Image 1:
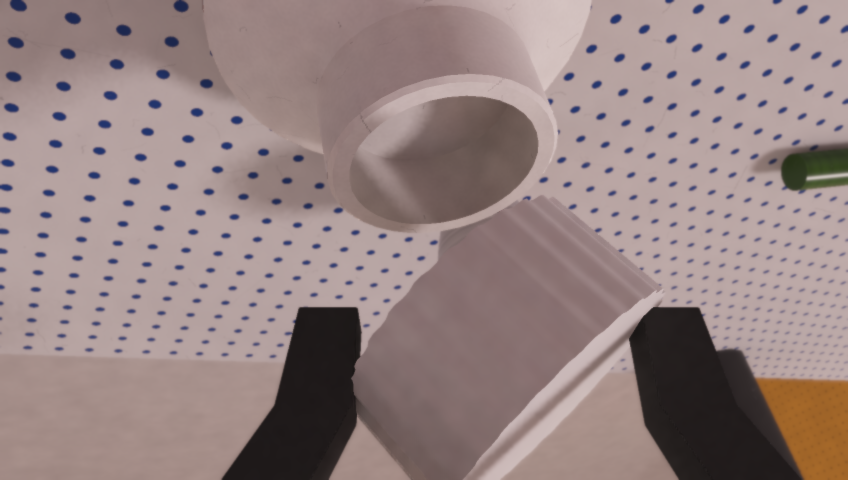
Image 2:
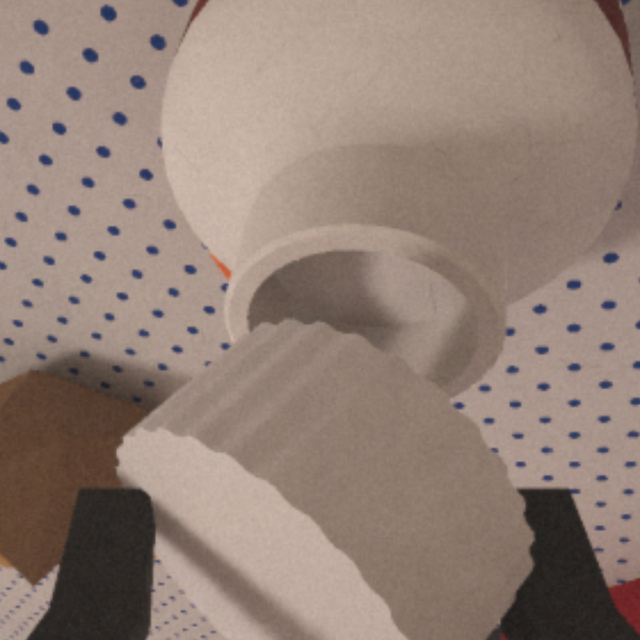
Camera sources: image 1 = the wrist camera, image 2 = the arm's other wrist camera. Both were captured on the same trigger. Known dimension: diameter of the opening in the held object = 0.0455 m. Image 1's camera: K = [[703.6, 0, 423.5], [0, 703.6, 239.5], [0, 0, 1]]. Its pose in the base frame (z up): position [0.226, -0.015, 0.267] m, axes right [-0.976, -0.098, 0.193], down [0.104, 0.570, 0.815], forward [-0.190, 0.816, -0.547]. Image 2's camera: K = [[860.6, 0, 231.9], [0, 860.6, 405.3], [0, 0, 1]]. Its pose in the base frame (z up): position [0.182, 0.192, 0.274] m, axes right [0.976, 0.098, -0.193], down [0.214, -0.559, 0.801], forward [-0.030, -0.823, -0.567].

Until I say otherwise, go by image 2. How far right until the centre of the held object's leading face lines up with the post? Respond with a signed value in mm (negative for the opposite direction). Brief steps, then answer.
Leading end at x=364, y=472, post at x=359, y=334
Gap along the axis ≈ 28.4 mm
Pushed straight on, it lands at x=383, y=319
Its miss has a component of 21.6 px right
Scale that way ≈ 6.38 px/mm
Offset = 21.6 / 6.38 = 3.4 mm
Final answer: -3.4

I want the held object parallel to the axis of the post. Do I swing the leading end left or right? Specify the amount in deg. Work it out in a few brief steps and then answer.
Leading end at x=364, y=472
20 mm back along its center line: x=270, y=571
If it were straight, that would be at x=347, y=608
The difference has a component of 80.9 px left
At about 8.02 px/mm, that's 80.9 / 8.02 = 10.1 mm
Its back end leans asin(10.1 / 20) = 30° that way, so its leading end points right
Final answer: Left, 30°

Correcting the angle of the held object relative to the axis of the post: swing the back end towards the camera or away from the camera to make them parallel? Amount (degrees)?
Away, 4°

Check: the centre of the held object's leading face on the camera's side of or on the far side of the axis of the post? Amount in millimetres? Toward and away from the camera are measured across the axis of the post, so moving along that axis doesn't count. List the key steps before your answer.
Image 2: leading end at x=364, y=472, post at x=359, y=334
Image 1: leading end at x=460, y=309, post at x=445, y=166
Let g be the gap along the axis, d the offset away from image 2's camera, and s the offset to the right in image 2
s ≈ 3.4 mm
In image 2 it looks 18.7 mm out along the axis: 0.76 g + 0.65 d - 0.01 s = 18.7
In image 1 it looks 24.5 mm out along the axis: 0.78 g - 0.61 d - 0.1 s = 24.5
Solving: g = 28.4 mm, d = -4.4 mm
Final answer: Camera's side, 4.4 mm
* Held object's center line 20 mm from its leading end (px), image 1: x=544, y=392
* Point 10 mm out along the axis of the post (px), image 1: x=456, y=208
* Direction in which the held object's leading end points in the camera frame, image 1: [-0.66, -0.64, 0.39]
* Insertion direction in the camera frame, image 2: [0.19, -0.80, 0.57]
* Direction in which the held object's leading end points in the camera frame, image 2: [0.66, -0.59, 0.46]
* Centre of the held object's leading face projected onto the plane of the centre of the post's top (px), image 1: x=428, y=183

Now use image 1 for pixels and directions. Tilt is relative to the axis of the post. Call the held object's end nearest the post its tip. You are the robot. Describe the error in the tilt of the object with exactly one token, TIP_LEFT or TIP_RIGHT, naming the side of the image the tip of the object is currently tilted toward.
TIP_LEFT
